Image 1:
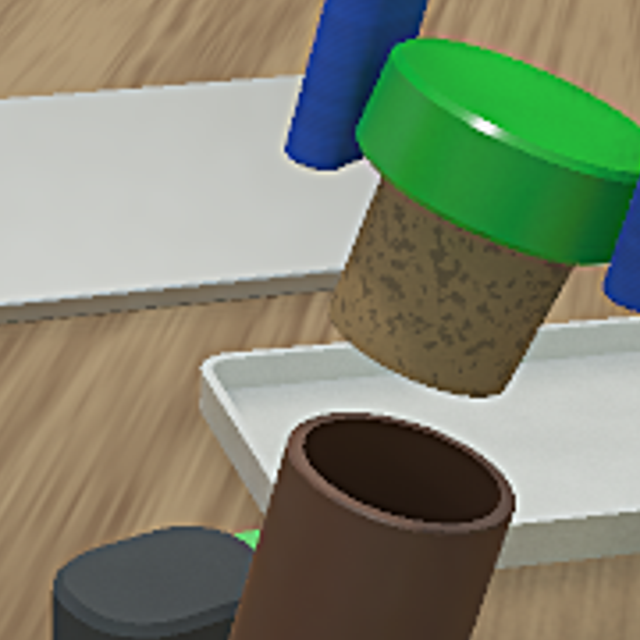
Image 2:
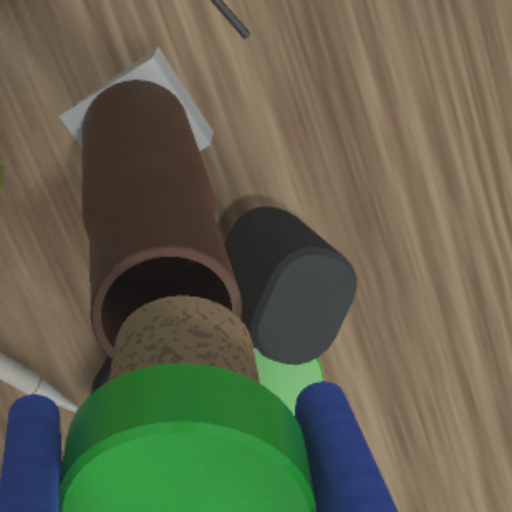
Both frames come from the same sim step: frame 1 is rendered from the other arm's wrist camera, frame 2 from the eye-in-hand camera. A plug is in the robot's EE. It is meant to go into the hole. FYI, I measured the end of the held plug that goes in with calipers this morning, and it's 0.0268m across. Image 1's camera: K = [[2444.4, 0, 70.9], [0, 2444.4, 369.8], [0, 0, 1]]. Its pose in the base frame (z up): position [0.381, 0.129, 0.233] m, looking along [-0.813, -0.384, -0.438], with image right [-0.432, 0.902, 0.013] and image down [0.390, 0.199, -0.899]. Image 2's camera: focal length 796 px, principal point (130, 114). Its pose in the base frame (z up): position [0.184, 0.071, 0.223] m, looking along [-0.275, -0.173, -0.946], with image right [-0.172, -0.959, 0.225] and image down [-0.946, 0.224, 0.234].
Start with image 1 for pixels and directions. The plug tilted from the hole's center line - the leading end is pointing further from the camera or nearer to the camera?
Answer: nearer

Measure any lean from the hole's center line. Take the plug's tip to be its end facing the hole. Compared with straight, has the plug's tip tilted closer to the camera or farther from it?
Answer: Closer to the camera.

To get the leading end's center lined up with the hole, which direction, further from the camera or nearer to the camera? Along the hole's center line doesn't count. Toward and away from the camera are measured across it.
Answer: further

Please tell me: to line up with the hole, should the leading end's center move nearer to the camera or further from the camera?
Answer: further

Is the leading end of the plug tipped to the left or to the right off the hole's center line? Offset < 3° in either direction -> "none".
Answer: left

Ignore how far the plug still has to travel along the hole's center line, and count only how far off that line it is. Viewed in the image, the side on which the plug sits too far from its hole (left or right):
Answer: Left

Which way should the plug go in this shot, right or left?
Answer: It should go right.
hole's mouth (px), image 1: (402, 469)
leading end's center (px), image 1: (417, 345)
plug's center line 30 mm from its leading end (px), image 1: (515, 141)
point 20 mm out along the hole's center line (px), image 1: (443, 339)
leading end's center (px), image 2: (183, 351)
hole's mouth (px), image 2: (166, 314)
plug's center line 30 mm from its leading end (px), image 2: (184, 490)
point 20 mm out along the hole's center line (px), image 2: (177, 376)
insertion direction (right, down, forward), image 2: [-0.06, -0.35, 0.94]
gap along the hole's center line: 20.3 mm
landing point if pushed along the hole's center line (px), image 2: (172, 290)
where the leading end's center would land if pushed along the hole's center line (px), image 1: (376, 478)
